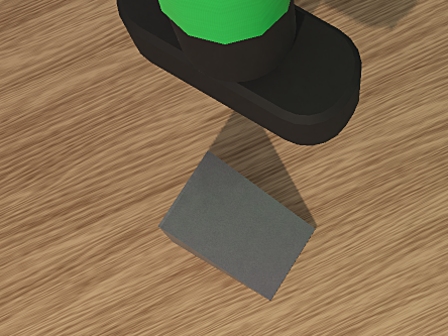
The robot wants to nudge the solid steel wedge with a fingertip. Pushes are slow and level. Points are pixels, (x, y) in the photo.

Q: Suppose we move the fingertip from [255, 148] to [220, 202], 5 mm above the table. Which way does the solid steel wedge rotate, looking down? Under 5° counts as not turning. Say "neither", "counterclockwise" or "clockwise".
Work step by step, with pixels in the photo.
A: In the photo, it goes mostly down.
The center of mass is at [226, 221]. Projected to the push's height, it's at [229, 225].
The push's line passes left of the center of mass.
Pushing down, left of the center of mass, turns it counterclockwise.
Answer: counterclockwise
